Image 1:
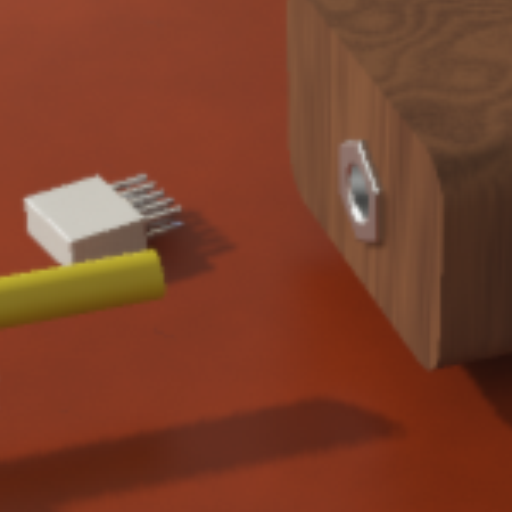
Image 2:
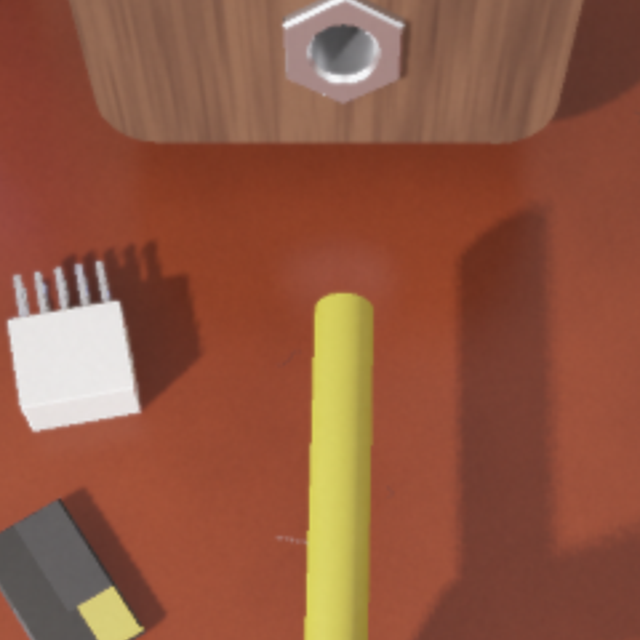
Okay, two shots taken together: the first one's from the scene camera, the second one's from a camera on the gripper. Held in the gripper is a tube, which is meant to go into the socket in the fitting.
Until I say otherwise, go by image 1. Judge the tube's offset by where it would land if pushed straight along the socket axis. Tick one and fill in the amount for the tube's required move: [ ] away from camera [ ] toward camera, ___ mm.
Toward camera, 5 mm

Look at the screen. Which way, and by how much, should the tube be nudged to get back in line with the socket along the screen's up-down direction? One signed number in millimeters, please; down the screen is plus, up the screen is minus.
-8 mm

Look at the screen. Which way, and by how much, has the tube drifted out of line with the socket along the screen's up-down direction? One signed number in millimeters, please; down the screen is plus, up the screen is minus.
+8 mm
